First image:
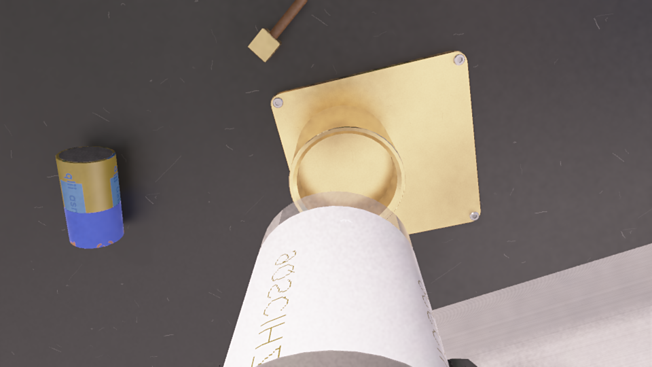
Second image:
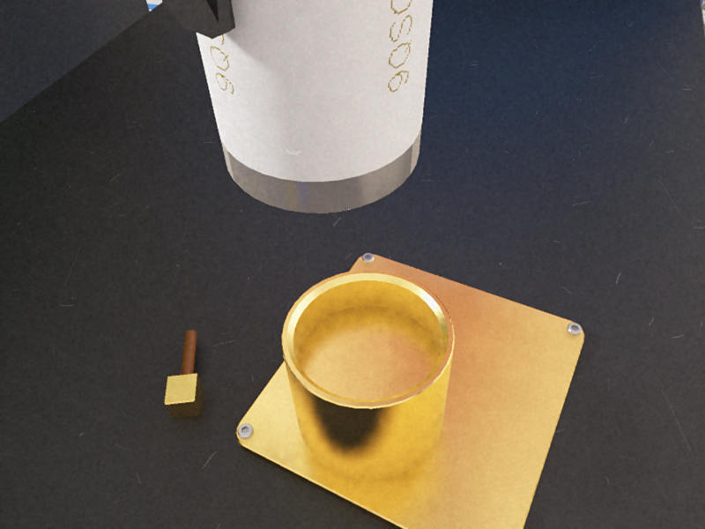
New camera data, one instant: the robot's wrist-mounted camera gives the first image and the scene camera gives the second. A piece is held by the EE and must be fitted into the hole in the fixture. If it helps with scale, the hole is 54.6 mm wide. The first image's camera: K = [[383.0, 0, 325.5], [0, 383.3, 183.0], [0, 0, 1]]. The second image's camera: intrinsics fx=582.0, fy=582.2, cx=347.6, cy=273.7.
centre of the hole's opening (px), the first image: (347, 183)
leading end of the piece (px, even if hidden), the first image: (336, 254)
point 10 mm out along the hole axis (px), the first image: (348, 191)
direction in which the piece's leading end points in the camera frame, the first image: [0.03, -0.43, 0.90]
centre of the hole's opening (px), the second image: (367, 331)
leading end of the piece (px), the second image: (322, 152)
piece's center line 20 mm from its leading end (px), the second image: (318, 84)
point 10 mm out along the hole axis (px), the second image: (366, 314)
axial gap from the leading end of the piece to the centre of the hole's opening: 78.8 mm
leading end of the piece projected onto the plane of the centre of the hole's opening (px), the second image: (339, 334)
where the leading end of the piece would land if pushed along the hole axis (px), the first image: (333, 171)

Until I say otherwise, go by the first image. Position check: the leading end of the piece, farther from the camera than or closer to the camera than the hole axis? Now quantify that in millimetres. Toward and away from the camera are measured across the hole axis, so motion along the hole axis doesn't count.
7.5 mm closer

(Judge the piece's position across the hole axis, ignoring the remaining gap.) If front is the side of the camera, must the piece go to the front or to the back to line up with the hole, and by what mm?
To the back, 7.5 mm.

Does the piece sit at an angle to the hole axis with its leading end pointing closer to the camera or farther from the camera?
closer

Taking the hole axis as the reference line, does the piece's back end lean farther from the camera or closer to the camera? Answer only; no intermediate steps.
farther
